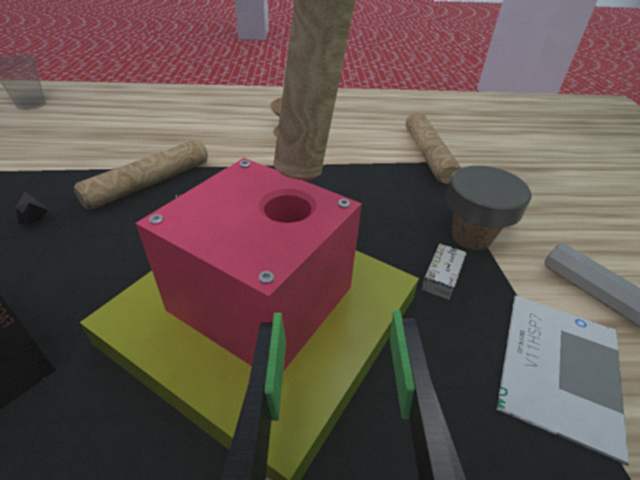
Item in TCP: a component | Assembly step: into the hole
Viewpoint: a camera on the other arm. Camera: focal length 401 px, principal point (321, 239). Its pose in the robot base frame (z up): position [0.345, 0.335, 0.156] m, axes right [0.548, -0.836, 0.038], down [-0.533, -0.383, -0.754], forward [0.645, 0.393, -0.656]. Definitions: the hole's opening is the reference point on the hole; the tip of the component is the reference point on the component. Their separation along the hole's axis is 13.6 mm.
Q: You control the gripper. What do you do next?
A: Swing the component's top 9.1 degrees to the left and 9.5 degrees nearer to the camera, pivoting on its lower end. Shift the component 3.9 mm to the left and 3.8 mm nearer to the camera. Then slide it straight in.
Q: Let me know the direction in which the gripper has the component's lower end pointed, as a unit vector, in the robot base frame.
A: [-0.23, 0.03, -0.97]
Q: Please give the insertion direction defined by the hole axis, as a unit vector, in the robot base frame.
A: [0.00, 0.00, -1.00]
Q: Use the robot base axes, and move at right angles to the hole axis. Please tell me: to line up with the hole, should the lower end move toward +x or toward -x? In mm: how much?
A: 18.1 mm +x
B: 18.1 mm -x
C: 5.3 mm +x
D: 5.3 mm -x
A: D
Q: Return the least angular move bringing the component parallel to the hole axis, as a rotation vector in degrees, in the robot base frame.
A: [-2, -13, 0]
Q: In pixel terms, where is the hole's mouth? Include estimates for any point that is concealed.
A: (287, 204)
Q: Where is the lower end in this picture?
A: (296, 172)
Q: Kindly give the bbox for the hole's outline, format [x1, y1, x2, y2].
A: [263, 191, 311, 219]
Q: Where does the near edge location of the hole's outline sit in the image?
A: (287, 219)
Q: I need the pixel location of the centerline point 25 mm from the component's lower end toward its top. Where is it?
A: (307, 109)
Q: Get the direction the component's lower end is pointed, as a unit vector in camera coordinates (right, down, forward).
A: [-0.18, 0.84, 0.51]
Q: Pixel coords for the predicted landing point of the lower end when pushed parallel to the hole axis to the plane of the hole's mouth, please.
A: (296, 199)
